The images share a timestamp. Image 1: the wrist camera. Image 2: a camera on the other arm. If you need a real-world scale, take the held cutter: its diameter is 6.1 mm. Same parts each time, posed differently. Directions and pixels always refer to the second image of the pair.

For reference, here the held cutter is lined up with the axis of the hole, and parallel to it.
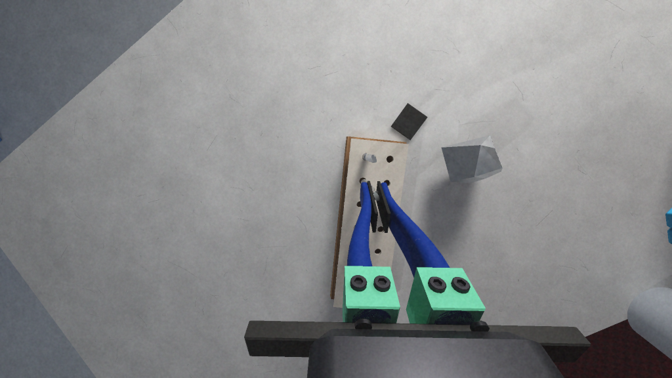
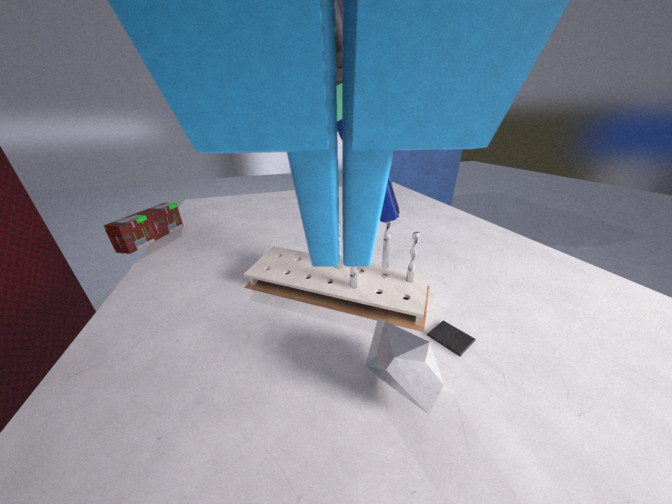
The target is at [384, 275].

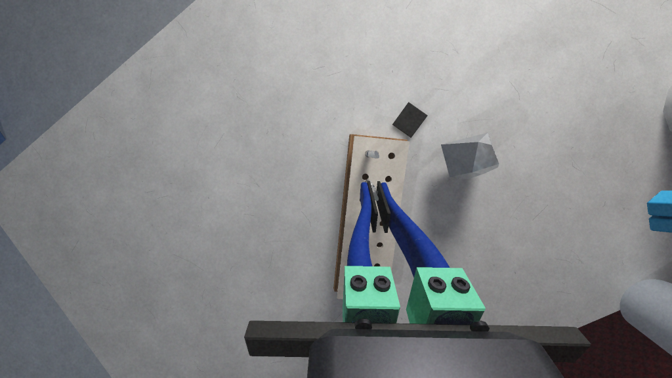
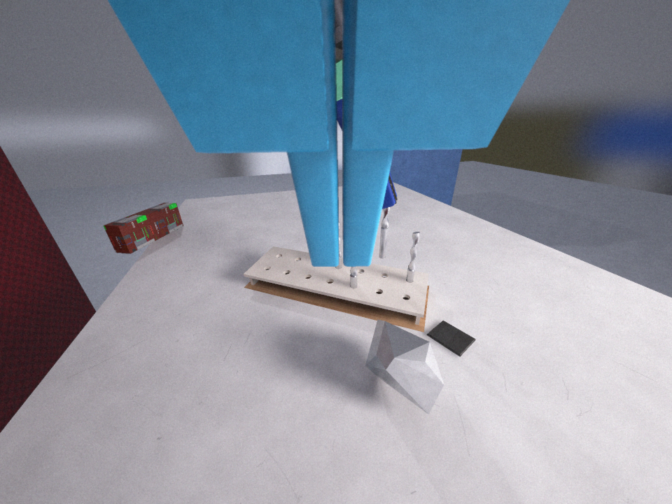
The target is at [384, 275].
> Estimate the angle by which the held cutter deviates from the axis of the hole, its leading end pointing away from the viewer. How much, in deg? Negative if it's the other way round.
-3.6
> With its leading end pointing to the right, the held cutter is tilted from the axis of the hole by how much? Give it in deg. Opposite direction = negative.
-0.3
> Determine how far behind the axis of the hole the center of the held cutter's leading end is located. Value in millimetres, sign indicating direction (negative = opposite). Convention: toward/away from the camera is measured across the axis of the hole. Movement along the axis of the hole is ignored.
+0.4
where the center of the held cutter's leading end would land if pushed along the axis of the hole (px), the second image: [381, 275]

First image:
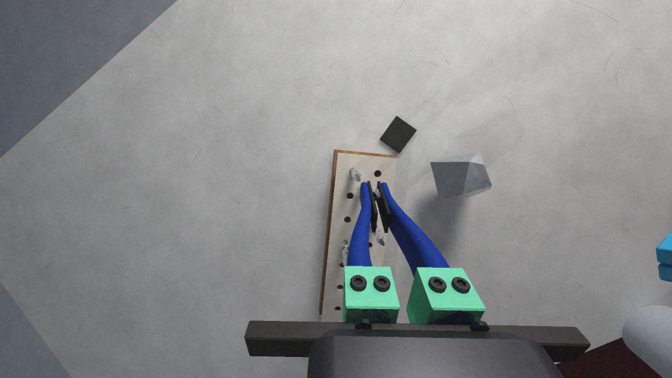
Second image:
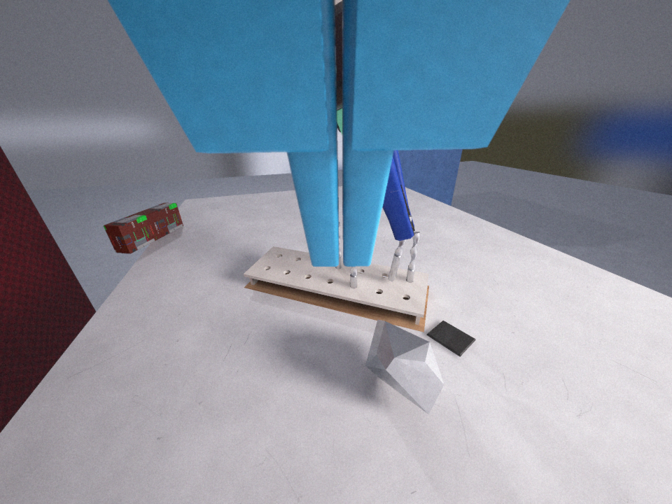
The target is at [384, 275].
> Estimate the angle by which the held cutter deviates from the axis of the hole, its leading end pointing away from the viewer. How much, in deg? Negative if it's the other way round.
+4.5
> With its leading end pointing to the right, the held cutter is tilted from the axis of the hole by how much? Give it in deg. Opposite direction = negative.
-7.0
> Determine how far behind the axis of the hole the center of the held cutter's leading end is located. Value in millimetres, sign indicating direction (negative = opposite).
-8.6
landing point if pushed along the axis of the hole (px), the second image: [390, 282]

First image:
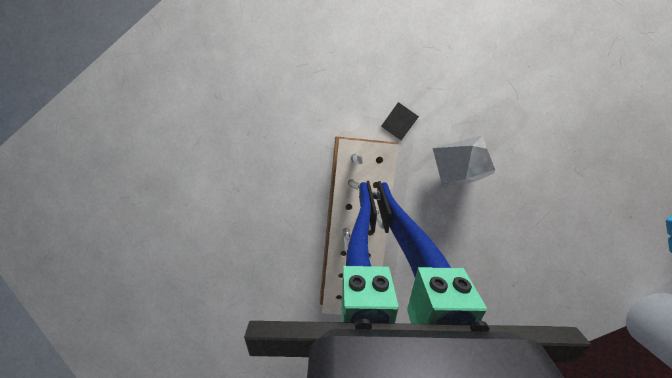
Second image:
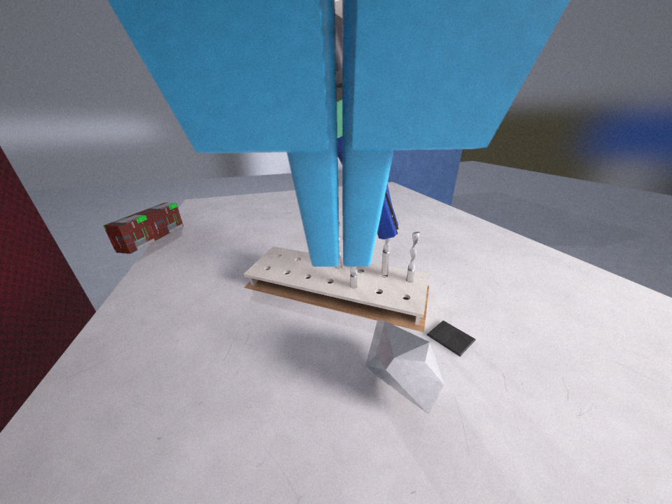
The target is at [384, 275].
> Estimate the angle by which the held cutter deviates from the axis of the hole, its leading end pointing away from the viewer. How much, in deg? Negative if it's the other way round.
+11.9
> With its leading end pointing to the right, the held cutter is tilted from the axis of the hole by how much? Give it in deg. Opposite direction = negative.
+0.2
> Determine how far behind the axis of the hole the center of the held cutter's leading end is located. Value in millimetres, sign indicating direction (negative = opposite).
+0.1
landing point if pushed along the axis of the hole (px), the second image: [384, 275]

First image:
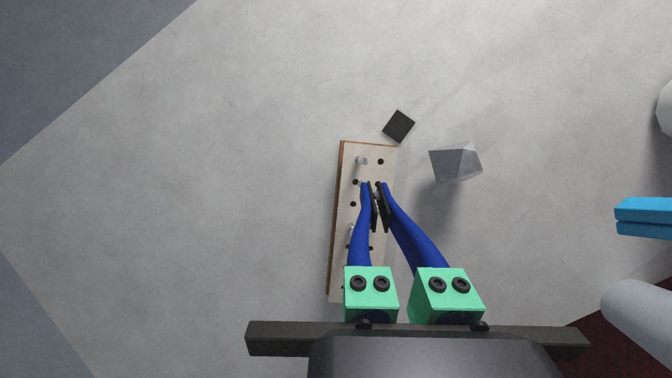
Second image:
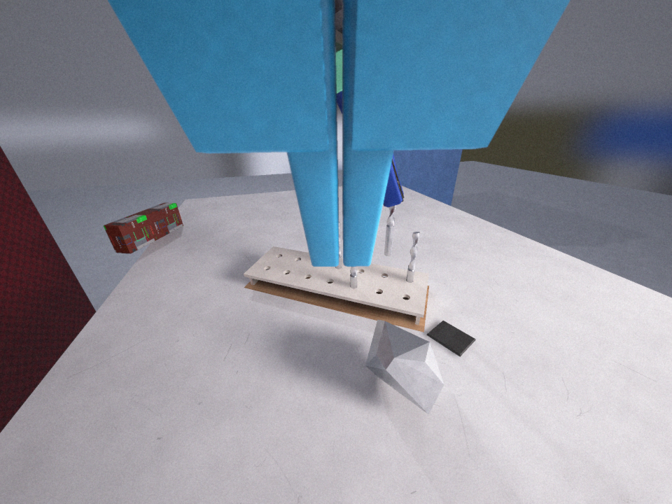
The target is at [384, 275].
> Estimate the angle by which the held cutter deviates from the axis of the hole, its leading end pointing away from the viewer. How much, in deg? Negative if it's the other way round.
+2.0
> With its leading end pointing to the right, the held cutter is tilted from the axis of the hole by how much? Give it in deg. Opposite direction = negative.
-0.7
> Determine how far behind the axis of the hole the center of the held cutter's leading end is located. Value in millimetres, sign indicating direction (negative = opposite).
-2.0
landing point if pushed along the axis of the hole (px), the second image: [386, 277]

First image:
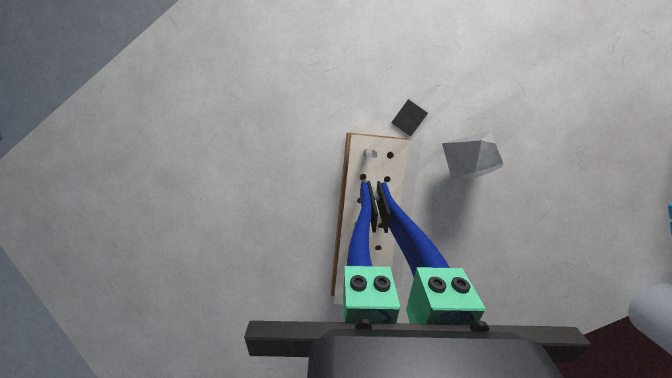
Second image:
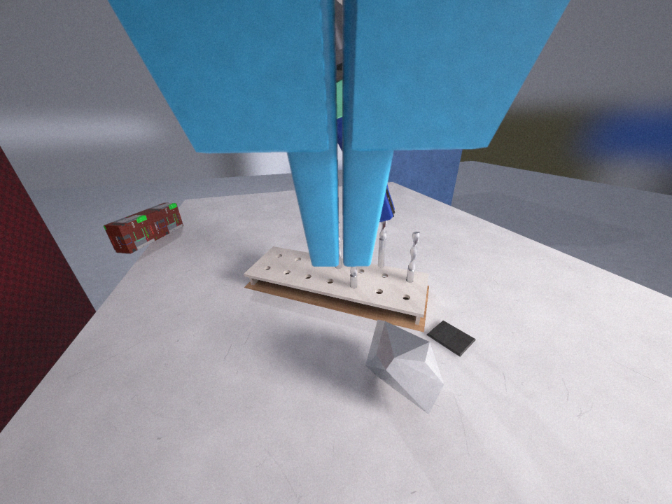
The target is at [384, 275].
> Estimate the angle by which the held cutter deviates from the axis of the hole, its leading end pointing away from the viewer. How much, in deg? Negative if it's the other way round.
0.0
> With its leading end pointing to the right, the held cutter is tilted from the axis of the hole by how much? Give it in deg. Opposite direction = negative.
0.0
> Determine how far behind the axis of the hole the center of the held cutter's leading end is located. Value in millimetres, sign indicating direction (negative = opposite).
+0.5
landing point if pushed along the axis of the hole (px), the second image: [380, 274]
